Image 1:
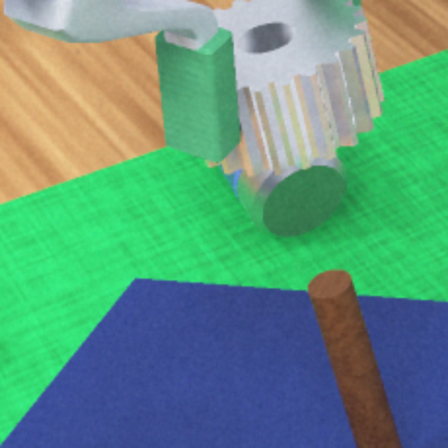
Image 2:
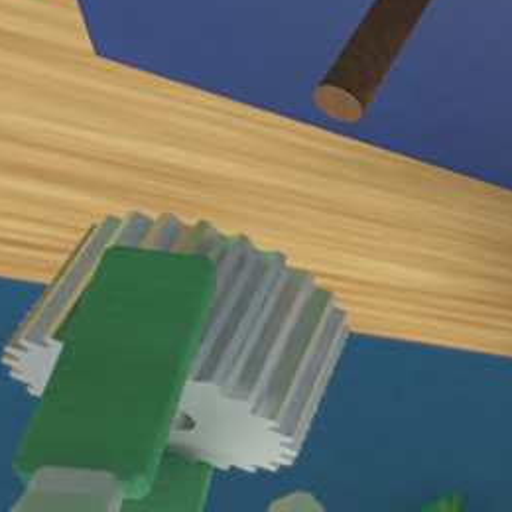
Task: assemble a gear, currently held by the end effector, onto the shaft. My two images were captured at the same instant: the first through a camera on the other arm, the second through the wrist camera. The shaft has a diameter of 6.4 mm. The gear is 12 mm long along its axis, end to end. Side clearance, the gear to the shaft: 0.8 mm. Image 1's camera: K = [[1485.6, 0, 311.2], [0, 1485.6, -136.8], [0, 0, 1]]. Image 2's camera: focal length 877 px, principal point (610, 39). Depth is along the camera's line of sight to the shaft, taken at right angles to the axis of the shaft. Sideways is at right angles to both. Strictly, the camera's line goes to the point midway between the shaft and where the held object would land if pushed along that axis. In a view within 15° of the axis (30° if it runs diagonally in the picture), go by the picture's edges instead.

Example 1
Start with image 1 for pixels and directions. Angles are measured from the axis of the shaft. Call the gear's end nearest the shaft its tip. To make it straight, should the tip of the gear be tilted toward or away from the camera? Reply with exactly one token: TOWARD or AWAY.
TOWARD
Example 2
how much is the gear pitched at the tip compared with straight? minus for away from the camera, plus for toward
-2.7°
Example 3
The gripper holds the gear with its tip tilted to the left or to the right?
The tip is tilted to the left.
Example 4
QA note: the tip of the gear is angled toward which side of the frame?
Left
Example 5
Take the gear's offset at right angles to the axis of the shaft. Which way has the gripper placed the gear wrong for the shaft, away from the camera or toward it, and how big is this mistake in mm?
Away from the camera, 1 mm.
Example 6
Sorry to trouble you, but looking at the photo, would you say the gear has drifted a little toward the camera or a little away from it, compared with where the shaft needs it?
away
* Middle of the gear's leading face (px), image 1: (286, 117)
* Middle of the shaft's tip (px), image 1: (329, 283)
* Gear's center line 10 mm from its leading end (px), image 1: (270, 53)
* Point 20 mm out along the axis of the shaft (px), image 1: (292, 163)
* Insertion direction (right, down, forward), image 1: [0.25, 0.91, 0.33]
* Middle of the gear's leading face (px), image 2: (220, 288)
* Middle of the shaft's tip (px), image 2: (337, 104)
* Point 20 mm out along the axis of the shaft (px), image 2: (252, 239)
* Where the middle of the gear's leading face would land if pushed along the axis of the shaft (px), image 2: (340, 99)
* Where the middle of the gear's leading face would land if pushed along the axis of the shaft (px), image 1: (335, 278)
